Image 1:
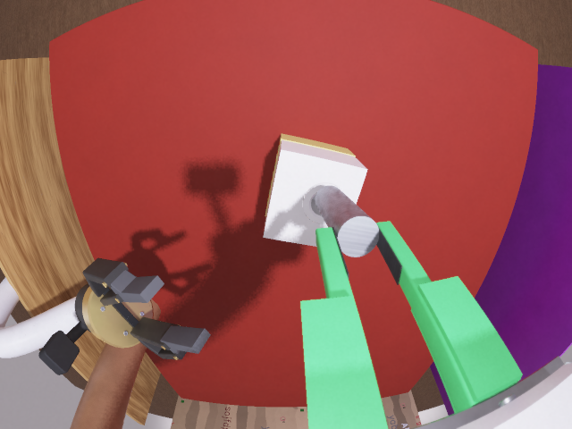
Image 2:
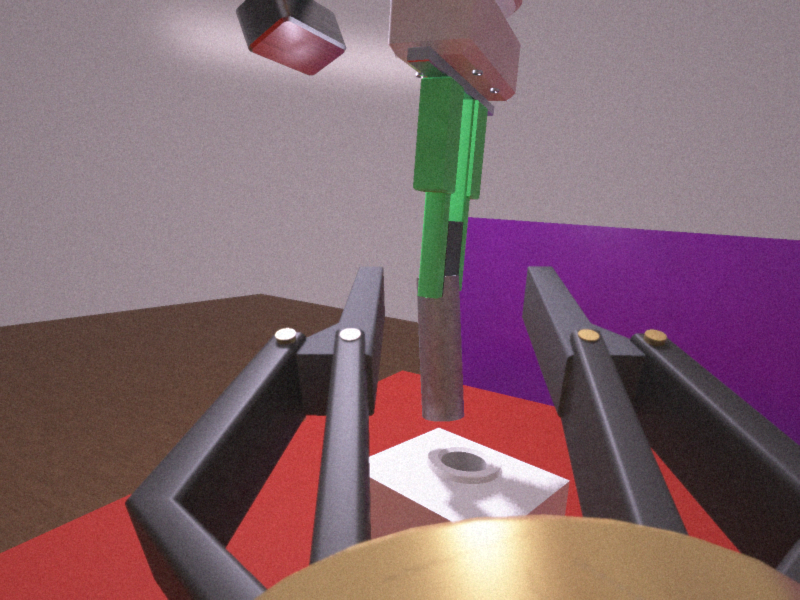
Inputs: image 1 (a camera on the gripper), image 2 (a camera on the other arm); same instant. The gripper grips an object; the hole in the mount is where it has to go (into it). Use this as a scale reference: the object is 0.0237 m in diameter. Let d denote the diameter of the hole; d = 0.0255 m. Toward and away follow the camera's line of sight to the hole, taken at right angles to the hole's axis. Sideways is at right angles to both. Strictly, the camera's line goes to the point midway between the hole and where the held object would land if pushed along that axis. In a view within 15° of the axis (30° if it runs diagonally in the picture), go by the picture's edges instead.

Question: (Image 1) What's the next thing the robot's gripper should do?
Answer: Swing the object's rear end 5.3° to the left and 7.6° away from the viewer, pivoting on its leading end. Shift the object 5 mm to the left and 14 mm away from the viewer. Then guide it straight in.
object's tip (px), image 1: (329, 199)
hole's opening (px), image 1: (324, 204)
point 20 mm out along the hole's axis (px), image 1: (328, 214)
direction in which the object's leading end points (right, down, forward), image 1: [-0.05, -0.31, 0.95]
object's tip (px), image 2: (443, 415)
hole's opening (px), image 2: (464, 458)
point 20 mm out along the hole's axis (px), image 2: (467, 424)
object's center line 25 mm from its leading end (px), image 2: (441, 371)
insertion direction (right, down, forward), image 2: [-0.07, 0.98, 0.16]
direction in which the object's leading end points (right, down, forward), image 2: [0.04, 1.00, 0.05]
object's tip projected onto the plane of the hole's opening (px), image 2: (439, 451)
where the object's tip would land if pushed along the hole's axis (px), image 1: (325, 189)

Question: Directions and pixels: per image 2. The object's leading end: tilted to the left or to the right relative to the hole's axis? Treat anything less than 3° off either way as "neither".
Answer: right

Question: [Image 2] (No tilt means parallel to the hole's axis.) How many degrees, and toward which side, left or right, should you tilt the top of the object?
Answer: 7.6 degrees, right
